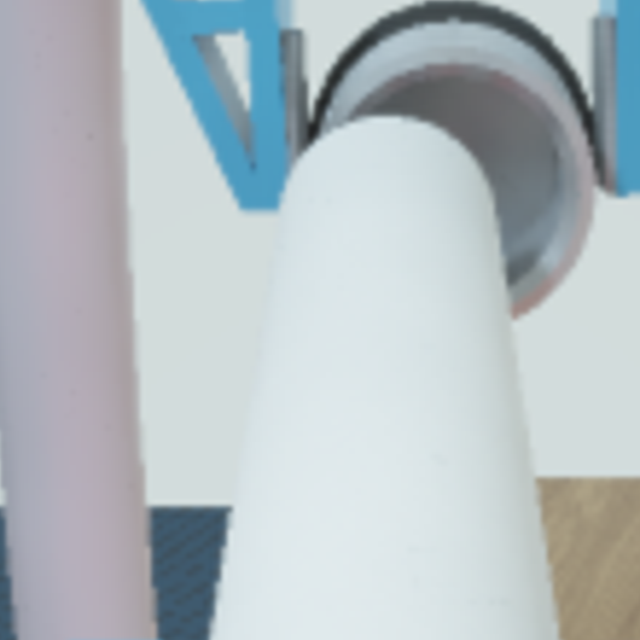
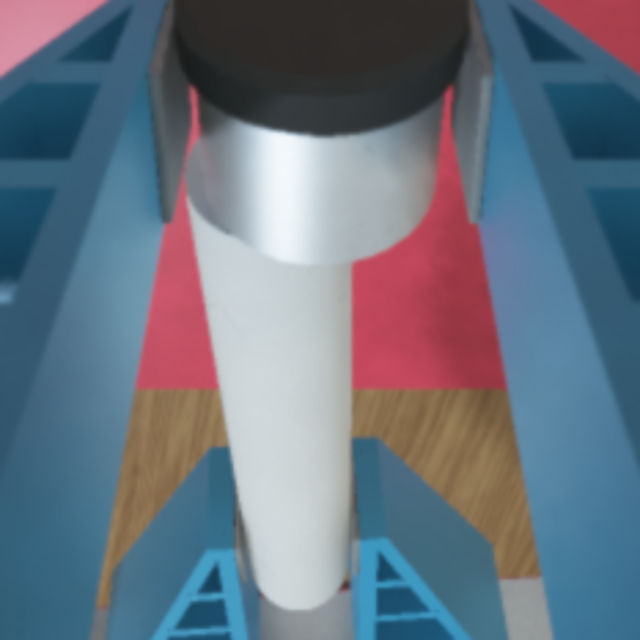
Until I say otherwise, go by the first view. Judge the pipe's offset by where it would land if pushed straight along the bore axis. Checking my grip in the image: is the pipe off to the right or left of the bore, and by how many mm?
Left, 6 mm
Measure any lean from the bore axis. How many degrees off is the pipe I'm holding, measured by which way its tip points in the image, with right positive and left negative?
-2°
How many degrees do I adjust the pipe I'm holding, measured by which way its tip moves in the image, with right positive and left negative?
2°
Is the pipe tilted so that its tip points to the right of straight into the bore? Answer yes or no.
no
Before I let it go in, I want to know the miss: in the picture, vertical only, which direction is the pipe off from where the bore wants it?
Down
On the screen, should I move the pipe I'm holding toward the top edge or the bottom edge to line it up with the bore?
top
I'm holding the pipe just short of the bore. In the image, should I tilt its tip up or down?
Down
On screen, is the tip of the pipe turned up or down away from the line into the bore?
up
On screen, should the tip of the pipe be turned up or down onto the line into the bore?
down
